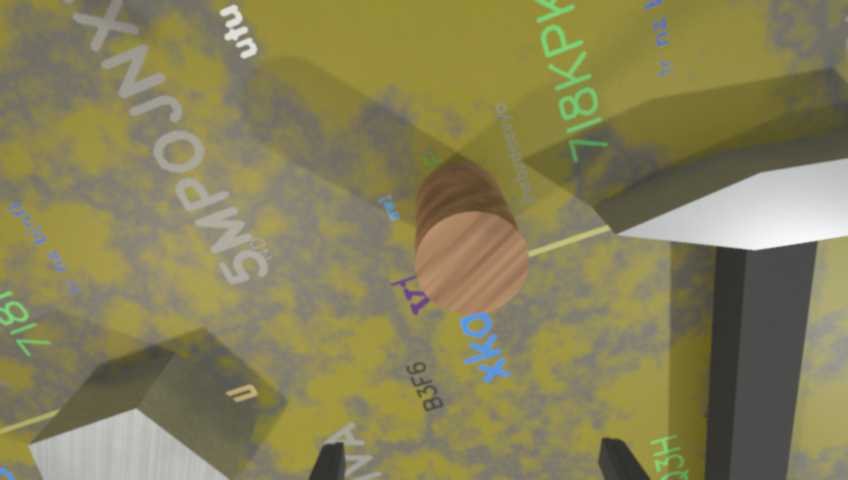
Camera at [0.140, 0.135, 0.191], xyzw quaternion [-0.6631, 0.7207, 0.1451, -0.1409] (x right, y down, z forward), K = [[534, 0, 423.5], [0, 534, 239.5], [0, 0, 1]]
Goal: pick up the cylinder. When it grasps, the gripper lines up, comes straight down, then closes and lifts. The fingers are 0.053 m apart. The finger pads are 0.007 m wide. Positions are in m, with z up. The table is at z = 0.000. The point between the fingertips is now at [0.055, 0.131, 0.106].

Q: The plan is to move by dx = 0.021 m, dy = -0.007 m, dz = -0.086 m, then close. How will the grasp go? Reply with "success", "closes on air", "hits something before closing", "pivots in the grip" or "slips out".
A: success
